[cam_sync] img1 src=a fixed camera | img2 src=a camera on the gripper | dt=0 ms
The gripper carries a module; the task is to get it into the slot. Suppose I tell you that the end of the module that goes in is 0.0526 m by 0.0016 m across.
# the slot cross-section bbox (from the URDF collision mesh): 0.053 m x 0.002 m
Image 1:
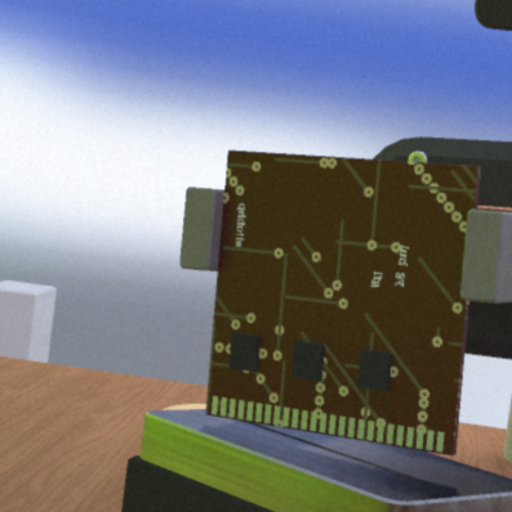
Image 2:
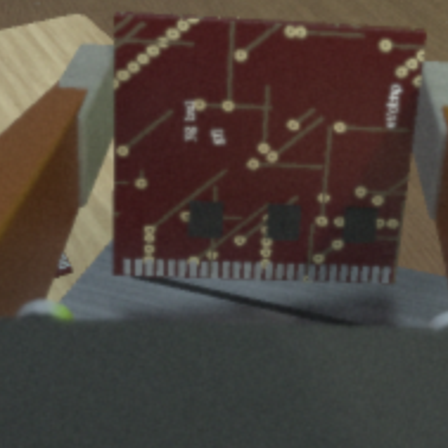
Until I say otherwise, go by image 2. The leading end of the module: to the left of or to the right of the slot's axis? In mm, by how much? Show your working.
Bottom at (256, 277), slot at (261, 304)
Gap along the axis ≈ 3.3 mm
Pushed straight in, it lands at (256, 292)
Its miss has a component of 4.9 px left
Scale that way ≈ 5.38 px/mm
Offset = 4.9 / 5.38 = 0.9 mm
Answer: Left, 0.9 mm
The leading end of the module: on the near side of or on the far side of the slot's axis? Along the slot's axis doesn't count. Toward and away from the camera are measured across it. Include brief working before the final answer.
Image 2: bottom at (256, 277), slot at (261, 304)
Image 1: bottom at (325, 434), slot at (325, 448)
Let g be the gap along the axis, d the offset away from image 2's camera, and s the offset to the right in image 2
s ≈ -0.9 mm
In image 2 it looks 4.6 mm out along the axis: 0.74 g + 0.67 d = 4.6
In image 1 it looks 2.6 mm out along the axis: 0.98 g - 0.18 d + 0.08 s = 2.6
Solving: g = 3.3 mm, d = 3.2 mm
Answer: Far side
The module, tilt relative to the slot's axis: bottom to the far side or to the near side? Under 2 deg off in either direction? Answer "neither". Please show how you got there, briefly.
Bottom at (256, 277)
50 mm back along its center line: (272, 35)
If it were straight, that would be at (255, 33)
The difference has a component of 1.7 px to the near side
At about 2.43 px/mm, that's 1.7 / 2.43 = 0.7 mm
Its back end leans asin(0.7 / 50) = 1° that way, so its bottom points to the far side
Answer: neither
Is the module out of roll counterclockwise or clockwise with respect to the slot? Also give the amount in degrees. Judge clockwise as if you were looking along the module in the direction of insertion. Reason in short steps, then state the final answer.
Across its bottom, its midline runs from (117, 273) to (391, 281)
Matched to the slot, that would run from (133, 243) to (389, 314)
So it's rolled about 19° counterclockwise
Answer: Counterclockwise, 19 deg
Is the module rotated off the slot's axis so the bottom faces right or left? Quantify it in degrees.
Left, 3 deg
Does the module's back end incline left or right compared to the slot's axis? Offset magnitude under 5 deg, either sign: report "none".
none
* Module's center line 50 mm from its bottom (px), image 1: (347, 171)
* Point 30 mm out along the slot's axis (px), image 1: (346, 294)
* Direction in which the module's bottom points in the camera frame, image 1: [-0.08, 1.00, 0.02]
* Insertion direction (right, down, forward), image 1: [-0.13, 0.99, 0.05]
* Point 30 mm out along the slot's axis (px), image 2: (261, 163)
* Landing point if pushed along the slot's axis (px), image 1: (323, 451)
